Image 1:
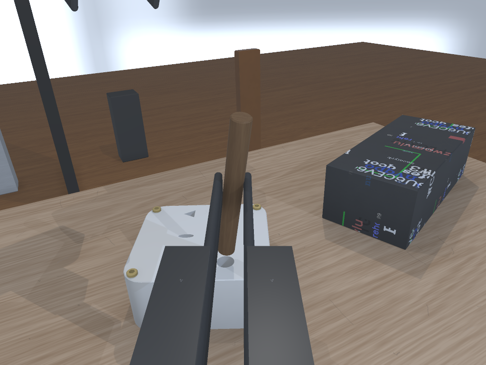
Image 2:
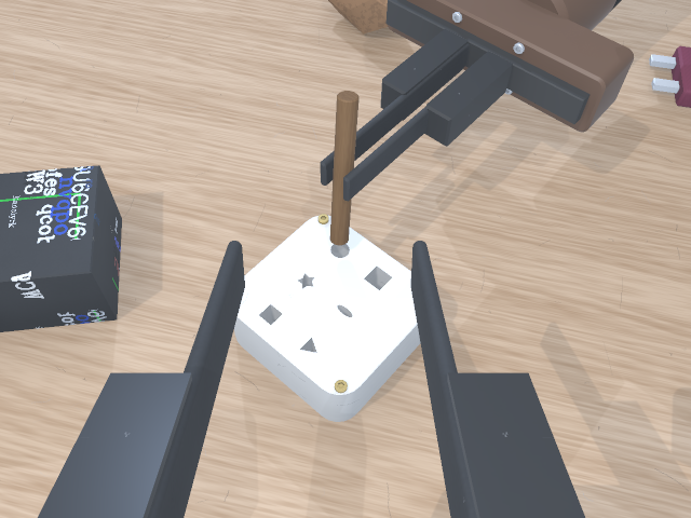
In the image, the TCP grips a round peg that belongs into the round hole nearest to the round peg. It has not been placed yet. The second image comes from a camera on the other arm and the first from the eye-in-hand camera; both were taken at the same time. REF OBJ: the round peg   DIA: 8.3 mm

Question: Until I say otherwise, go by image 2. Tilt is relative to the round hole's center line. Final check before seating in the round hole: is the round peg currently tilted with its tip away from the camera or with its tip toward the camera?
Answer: It is tilted with its tip 13.5° toward the camera.
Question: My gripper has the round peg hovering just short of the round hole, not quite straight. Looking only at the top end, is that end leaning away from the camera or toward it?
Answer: Away from the camera.
